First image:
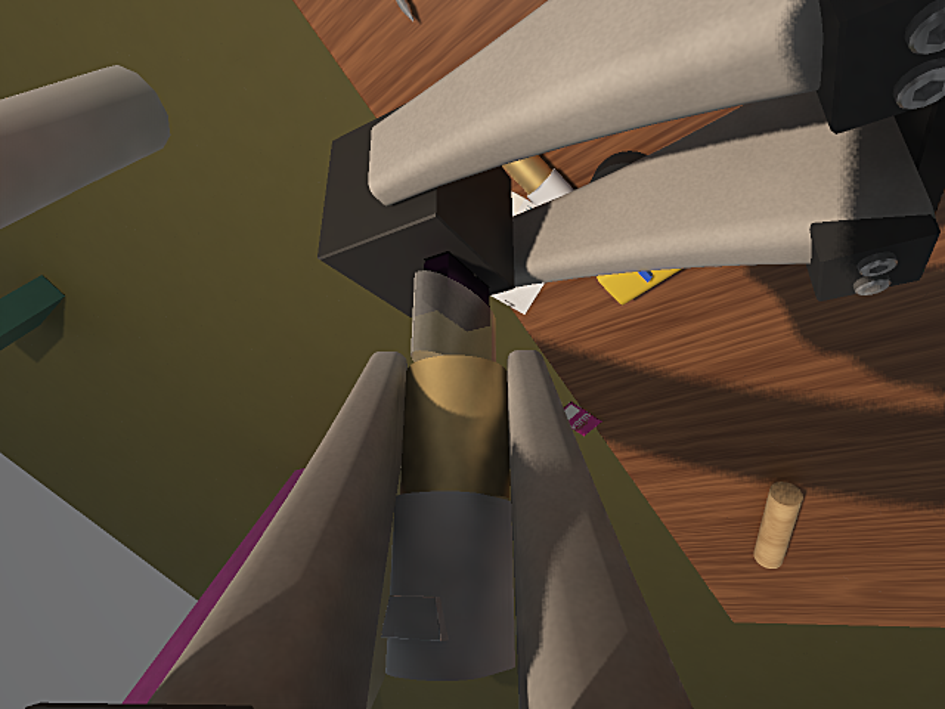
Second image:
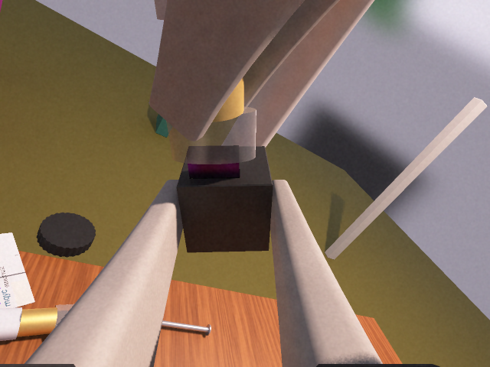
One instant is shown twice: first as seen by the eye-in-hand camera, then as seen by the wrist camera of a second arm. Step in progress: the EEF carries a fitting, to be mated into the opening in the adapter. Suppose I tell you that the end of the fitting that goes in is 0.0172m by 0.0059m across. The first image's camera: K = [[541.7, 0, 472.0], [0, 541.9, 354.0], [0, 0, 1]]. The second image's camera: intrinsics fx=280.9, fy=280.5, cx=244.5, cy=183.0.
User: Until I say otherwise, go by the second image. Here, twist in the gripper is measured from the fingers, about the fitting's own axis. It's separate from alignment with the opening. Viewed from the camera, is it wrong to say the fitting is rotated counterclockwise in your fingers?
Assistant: No
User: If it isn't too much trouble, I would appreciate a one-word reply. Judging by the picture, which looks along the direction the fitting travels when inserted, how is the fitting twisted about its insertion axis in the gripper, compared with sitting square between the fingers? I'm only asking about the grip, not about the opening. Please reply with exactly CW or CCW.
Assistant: CCW
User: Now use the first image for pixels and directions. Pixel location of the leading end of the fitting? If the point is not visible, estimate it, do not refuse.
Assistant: (458, 274)
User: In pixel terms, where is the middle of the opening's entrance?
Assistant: (458, 274)
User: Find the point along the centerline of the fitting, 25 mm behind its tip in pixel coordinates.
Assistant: (456, 384)
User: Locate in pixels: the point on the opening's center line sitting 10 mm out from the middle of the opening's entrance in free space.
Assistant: (457, 315)
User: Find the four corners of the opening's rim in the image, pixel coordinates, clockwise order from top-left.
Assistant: (423, 259), (448, 250), (490, 287), (466, 294)
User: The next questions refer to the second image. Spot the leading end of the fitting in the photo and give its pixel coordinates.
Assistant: (215, 173)
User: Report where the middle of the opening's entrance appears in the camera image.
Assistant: (215, 173)
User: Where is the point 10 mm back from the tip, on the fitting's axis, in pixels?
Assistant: (213, 147)
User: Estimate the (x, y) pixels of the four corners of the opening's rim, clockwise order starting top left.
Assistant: (191, 169), (239, 169), (240, 178), (189, 179)
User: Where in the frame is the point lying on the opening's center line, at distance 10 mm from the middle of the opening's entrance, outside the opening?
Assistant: (213, 148)
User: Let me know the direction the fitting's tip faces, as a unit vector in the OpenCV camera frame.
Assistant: [0.00, 0.83, 0.55]
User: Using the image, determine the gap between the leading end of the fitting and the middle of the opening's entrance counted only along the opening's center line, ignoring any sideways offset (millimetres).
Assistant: 0
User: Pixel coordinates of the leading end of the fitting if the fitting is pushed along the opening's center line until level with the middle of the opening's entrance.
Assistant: (215, 173)
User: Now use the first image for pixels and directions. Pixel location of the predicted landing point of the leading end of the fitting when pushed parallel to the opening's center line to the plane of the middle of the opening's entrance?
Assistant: (458, 274)
